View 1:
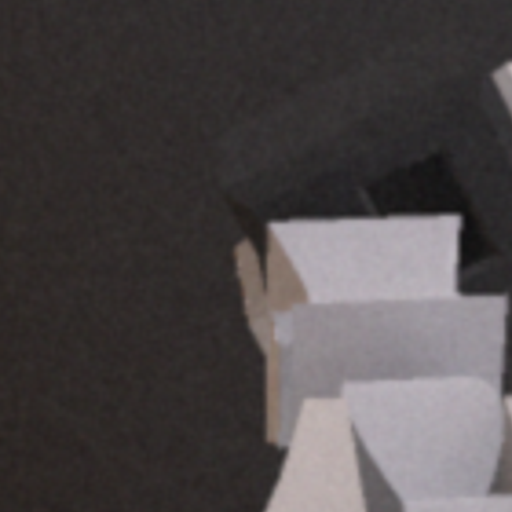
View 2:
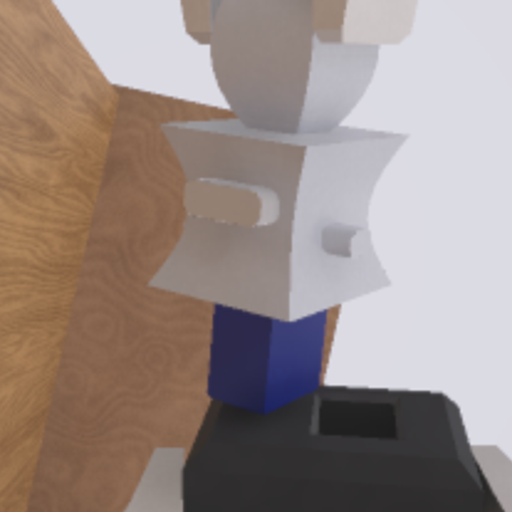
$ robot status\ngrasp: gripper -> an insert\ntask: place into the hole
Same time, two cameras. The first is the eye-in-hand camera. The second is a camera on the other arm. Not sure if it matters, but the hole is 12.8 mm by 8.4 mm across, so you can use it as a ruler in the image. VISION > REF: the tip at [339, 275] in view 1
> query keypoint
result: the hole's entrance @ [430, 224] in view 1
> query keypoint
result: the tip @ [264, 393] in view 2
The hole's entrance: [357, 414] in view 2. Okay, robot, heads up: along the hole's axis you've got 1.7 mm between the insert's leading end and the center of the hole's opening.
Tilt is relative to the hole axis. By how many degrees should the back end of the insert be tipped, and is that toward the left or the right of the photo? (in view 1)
3.7°, toward the left.

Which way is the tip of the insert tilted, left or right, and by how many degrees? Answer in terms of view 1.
Left, 3.7 degrees

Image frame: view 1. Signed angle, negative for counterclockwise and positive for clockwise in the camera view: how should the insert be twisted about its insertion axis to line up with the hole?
-27.5°

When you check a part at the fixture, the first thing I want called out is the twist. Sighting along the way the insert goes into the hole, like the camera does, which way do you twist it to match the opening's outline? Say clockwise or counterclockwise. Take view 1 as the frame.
counterclockwise

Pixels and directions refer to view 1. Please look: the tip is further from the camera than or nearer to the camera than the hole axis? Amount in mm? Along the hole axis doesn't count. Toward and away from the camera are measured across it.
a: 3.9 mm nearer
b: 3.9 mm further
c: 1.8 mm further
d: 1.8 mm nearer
c

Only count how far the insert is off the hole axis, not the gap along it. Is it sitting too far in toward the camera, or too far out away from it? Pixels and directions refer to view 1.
Too far out away from it
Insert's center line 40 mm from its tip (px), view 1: [423, 494]
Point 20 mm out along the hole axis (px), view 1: [463, 312]
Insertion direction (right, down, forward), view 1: [-0.04, -0.32, 0.95]
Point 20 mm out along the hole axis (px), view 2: [366, 234]
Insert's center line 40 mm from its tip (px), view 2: [298, 25]
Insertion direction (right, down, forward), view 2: [-0.02, 0.98, 0.18]
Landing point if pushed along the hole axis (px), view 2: [263, 408]
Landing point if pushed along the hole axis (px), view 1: [337, 268]

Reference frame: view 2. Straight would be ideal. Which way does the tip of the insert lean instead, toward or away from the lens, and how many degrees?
Away from the lens, 1.6°

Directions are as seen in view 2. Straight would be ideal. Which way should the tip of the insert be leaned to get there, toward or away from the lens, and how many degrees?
Toward the lens, 1.6°
